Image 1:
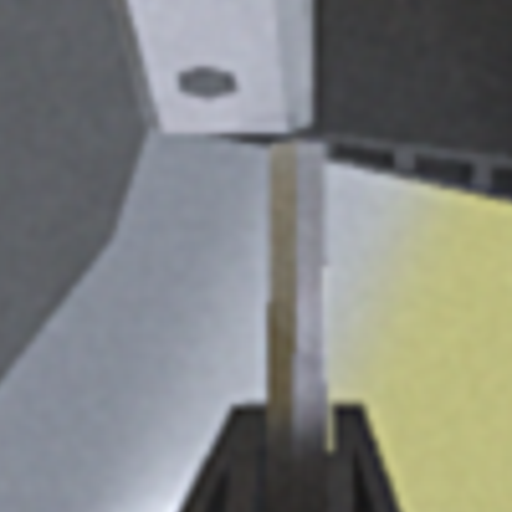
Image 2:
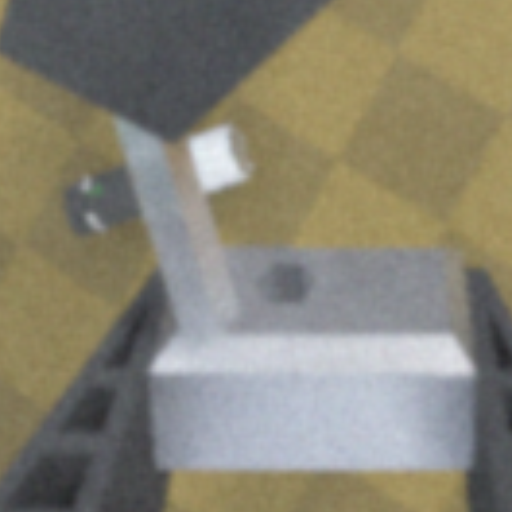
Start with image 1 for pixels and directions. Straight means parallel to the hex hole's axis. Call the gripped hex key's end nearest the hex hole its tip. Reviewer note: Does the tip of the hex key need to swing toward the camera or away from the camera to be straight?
The tip needs to swing 11° away from the camera.

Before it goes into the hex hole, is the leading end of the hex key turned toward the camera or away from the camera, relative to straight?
toward

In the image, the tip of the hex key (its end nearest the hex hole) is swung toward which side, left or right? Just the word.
left

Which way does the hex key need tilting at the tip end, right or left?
Right

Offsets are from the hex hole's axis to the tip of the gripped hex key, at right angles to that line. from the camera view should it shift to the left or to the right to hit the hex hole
to the left

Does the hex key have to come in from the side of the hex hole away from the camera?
Yes

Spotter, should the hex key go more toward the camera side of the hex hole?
Yes

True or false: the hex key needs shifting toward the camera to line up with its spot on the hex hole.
True
